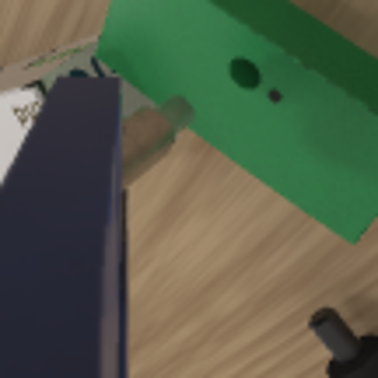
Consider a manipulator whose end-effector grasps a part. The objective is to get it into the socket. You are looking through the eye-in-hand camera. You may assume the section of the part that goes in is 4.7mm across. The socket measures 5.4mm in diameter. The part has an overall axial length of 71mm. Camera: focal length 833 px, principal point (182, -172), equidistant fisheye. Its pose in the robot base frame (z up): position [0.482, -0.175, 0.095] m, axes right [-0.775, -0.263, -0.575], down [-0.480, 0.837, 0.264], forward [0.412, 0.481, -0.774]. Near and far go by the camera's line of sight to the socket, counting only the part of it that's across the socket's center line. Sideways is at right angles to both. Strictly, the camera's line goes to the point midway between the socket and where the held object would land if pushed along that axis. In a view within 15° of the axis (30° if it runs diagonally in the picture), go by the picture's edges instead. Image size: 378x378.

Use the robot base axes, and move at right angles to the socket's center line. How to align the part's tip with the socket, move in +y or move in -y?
-y
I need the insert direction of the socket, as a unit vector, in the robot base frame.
[0.00, 0.00, -1.00]
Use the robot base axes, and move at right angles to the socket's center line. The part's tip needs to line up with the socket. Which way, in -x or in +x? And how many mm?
-x, 4 mm
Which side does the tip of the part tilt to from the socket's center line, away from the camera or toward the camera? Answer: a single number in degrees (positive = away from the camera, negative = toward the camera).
-0.4
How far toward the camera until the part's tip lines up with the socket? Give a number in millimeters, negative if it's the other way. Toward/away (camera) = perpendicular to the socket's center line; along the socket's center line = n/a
5
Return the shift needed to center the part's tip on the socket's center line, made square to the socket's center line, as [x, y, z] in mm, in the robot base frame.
[-3.6, -4.4, 0.0]
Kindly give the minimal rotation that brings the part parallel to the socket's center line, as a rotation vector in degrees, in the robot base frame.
[0, -2, 0]
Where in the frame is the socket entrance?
(244, 73)
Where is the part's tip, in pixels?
(181, 109)
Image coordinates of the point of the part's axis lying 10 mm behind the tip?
(136, 145)
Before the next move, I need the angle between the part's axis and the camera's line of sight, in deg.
50.4°
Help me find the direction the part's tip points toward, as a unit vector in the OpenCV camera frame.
[0.60, -0.25, 0.76]
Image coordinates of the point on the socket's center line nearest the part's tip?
(211, 104)
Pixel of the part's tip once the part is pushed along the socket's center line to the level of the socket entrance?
(215, 79)
